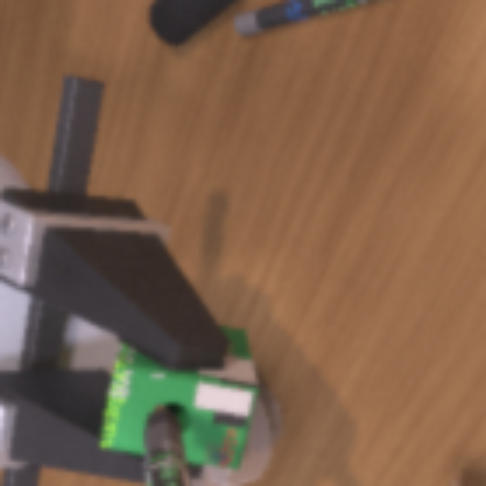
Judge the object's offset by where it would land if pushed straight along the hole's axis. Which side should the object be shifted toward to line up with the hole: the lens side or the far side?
the far side

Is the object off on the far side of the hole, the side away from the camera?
No

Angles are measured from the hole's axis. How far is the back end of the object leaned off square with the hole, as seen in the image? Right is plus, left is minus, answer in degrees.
3°

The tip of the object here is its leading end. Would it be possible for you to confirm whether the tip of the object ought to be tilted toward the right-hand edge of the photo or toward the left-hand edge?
It ought to be tilted toward the right-hand edge.

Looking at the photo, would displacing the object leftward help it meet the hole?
No

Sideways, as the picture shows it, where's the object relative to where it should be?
Too far left

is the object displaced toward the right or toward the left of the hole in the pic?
toward the left

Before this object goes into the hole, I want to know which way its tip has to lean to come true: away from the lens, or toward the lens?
Toward the lens

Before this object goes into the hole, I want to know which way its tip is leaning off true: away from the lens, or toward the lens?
Away from the lens

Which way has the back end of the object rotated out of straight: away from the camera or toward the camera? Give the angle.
Toward the camera, 2°
